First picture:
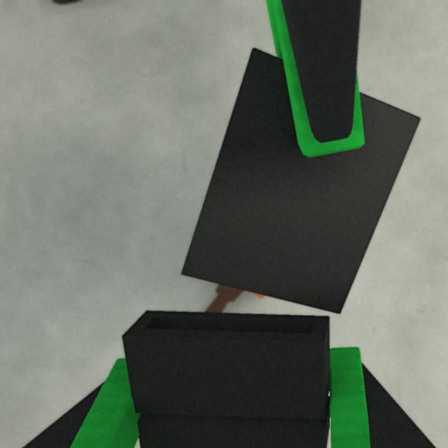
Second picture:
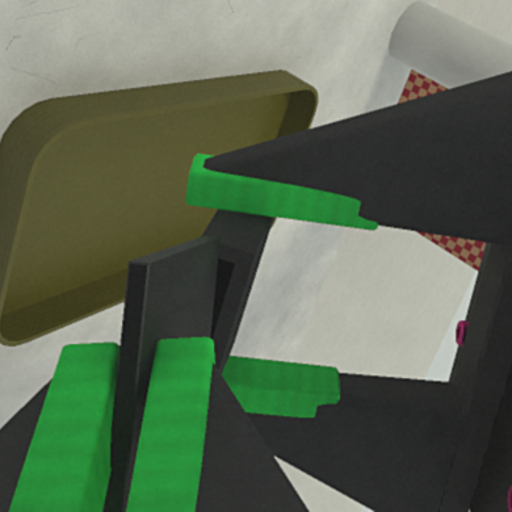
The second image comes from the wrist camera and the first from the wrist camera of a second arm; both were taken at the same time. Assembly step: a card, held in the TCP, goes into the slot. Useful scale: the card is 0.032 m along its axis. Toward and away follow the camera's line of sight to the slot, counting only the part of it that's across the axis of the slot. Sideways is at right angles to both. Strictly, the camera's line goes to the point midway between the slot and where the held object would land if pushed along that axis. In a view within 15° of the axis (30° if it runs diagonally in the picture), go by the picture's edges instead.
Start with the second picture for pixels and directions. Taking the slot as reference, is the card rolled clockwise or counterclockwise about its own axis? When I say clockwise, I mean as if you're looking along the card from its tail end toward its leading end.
Counterclockwise

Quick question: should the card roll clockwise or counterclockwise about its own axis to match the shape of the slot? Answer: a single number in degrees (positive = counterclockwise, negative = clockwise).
-14

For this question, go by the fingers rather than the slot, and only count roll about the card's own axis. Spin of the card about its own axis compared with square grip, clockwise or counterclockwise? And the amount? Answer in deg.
7 degrees clockwise

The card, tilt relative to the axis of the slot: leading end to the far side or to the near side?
Far side

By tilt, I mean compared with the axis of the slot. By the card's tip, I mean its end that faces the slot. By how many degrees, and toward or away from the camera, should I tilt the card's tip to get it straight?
19 degrees, toward the camera.

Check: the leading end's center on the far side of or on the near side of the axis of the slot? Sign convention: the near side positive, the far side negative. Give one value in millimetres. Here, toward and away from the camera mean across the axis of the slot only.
5.6

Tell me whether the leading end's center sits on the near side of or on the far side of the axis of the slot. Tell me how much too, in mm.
5.6 mm to the near side
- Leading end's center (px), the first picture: x=264, y=293
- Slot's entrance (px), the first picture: x=230, y=325
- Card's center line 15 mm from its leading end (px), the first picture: x=298, y=200
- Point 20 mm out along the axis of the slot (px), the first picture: x=220, y=199
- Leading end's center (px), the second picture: x=204, y=326
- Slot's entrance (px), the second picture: x=201, y=335
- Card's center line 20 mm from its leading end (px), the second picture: x=161, y=360
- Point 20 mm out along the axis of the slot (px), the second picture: x=157, y=426
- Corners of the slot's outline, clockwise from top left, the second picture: x=212, y=256, x=235, y=263, x=190, y=409, x=168, y=402
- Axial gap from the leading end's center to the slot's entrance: 6.0 mm
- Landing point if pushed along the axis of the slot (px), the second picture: x=214, y=303
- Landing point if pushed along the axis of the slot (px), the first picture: x=266, y=328
